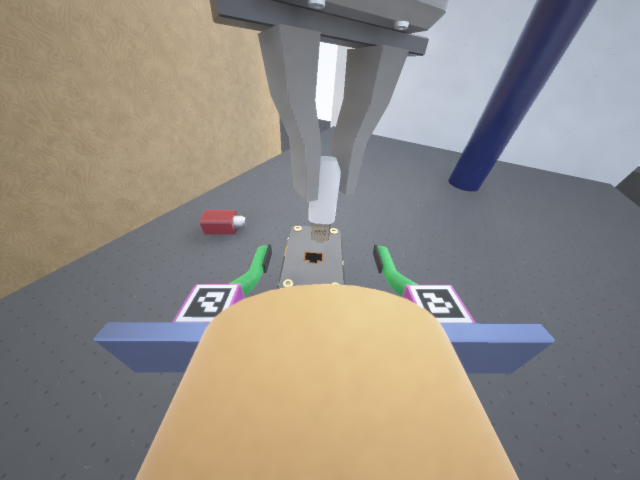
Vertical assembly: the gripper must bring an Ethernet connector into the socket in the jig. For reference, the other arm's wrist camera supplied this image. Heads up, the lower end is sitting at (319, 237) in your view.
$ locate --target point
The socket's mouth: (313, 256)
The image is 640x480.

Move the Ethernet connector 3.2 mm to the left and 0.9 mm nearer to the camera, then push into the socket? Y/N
No. Tilt the Ethernet connector's upper end 6° nearer to the camera, pivoting on its lower end. Then make that move, and push it straight in.
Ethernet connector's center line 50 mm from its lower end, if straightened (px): (326, 163)
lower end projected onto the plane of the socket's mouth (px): (318, 256)
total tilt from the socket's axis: 6°
